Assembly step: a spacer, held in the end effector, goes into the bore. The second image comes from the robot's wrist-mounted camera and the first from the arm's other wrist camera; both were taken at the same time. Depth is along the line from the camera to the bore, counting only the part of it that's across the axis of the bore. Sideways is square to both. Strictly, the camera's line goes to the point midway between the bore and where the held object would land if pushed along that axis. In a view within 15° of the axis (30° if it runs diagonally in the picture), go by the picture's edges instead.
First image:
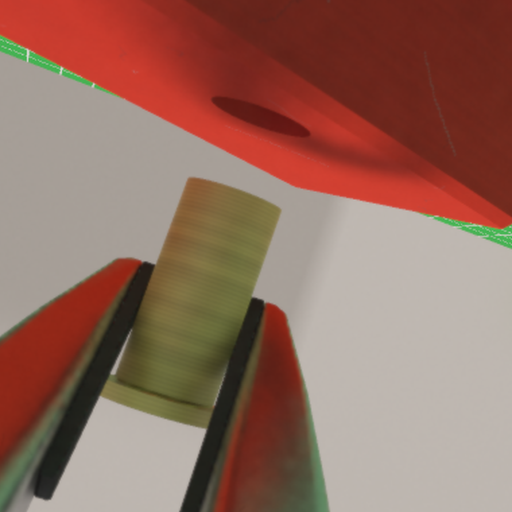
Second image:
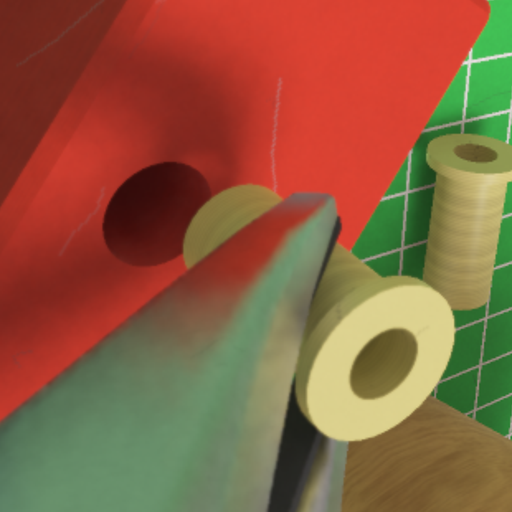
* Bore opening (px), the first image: (261, 117)
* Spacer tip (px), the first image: (235, 195)
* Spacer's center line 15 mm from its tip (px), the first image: (194, 308)
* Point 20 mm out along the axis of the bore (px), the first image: (206, 270)
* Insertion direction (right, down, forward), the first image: [0.30, -0.94, 0.16]
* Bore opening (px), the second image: (159, 214)
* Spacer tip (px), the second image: (236, 236)
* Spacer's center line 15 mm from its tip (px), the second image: (310, 300)
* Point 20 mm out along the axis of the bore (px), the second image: (252, 296)
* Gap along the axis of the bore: 9.7 mm
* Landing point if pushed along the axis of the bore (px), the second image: (192, 199)
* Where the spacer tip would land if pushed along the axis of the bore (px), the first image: (260, 123)

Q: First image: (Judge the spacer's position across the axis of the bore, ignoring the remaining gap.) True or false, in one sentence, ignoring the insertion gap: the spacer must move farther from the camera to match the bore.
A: False, it must not move farther from the camera.

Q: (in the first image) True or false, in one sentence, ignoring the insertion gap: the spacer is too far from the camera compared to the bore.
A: True, it is too far from the camera.

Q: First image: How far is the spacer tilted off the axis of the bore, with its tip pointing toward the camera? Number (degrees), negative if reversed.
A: -1

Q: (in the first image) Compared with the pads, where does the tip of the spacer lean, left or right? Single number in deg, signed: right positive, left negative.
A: 0

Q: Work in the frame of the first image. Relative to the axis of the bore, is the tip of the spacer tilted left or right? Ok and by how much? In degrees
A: 0°

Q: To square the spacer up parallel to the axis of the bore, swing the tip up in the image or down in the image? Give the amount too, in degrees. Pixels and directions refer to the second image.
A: Down, 1°

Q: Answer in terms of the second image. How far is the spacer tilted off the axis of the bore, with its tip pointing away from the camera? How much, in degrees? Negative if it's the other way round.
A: 0
